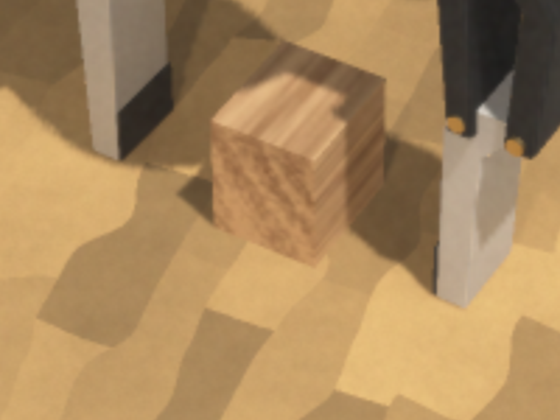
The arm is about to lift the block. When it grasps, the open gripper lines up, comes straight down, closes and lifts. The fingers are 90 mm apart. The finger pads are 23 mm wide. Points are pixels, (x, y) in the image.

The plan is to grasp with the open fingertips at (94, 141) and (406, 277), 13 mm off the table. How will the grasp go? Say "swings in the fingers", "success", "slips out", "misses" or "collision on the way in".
success
